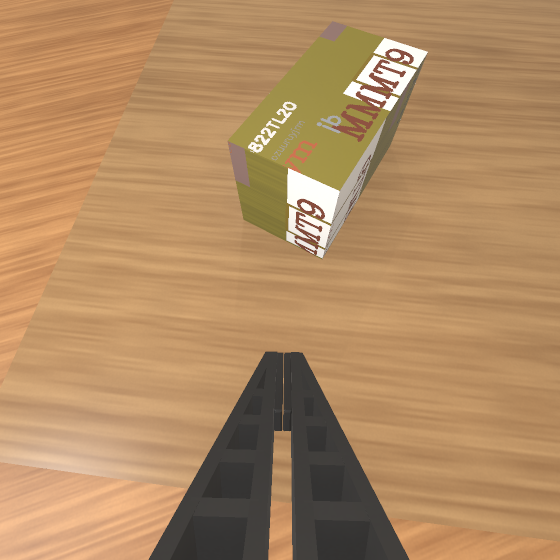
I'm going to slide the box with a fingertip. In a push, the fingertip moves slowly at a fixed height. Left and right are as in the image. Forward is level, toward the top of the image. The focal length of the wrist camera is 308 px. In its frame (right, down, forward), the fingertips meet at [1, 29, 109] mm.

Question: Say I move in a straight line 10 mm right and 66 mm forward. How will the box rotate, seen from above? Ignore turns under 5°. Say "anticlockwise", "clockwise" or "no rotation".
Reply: no rotation
